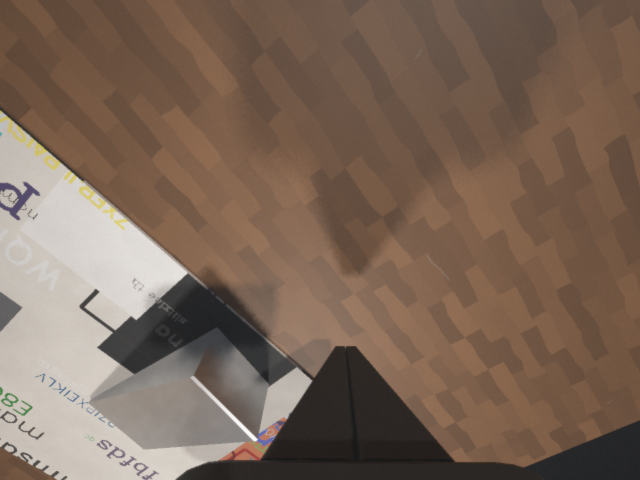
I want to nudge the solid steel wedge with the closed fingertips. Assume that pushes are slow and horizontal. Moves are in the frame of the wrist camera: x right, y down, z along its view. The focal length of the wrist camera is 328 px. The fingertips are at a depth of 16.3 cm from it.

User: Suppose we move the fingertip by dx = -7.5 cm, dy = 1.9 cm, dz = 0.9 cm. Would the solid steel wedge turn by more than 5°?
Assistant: Yes.
